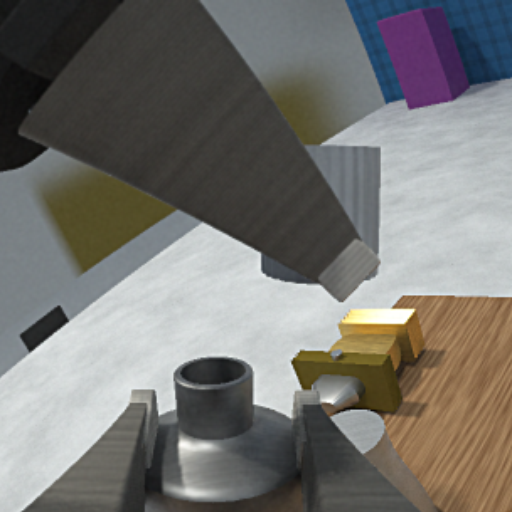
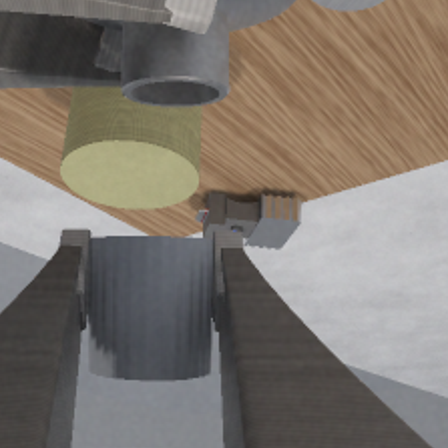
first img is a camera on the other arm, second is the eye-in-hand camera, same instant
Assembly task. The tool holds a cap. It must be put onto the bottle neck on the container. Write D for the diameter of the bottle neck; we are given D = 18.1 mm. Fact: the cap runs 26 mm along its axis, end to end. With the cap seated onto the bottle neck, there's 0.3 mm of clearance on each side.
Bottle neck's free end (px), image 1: (213, 370)
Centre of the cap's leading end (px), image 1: (319, 270)
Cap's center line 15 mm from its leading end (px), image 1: (319, 199)
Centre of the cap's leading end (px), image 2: (151, 239)
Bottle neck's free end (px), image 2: (175, 94)
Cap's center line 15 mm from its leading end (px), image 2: (150, 315)
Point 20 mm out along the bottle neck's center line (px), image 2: (174, 212)
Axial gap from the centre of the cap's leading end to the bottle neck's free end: 23 mm
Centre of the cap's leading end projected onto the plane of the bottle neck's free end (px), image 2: (153, 125)
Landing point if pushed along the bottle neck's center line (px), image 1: (317, 371)
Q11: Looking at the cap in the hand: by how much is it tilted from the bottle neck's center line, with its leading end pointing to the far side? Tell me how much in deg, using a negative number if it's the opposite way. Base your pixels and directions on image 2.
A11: 0
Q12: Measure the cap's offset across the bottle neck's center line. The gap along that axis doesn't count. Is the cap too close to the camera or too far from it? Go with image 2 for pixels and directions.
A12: Too far
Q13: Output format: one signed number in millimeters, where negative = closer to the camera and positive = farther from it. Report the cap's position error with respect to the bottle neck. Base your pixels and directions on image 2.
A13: 23
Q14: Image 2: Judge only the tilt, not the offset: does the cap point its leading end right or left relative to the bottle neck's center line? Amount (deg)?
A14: 0 degrees
